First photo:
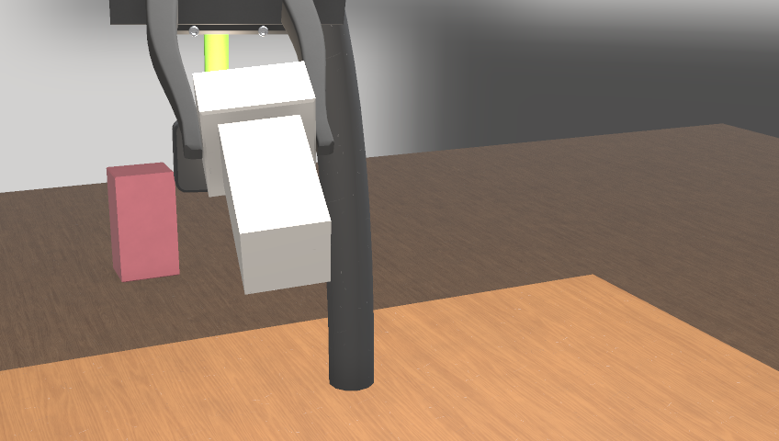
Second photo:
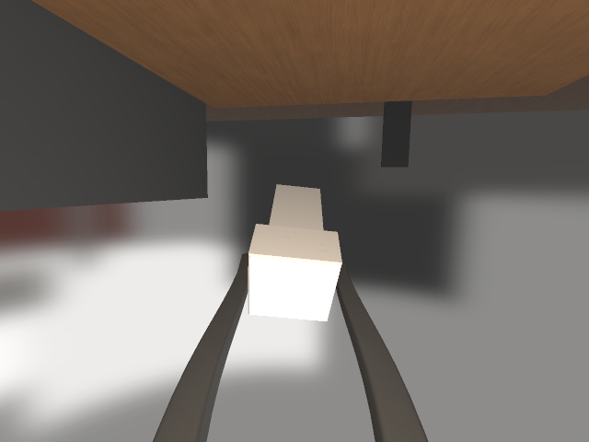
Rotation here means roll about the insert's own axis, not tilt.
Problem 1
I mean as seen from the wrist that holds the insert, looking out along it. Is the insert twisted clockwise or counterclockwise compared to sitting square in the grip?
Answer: clockwise
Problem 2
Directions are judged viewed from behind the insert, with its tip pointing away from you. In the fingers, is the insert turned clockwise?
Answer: yes
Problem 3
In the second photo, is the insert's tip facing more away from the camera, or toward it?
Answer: away
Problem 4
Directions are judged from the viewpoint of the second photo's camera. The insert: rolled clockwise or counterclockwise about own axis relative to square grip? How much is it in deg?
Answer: 6° clockwise
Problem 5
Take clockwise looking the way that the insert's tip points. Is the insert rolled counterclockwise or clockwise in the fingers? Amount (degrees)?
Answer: 6° clockwise
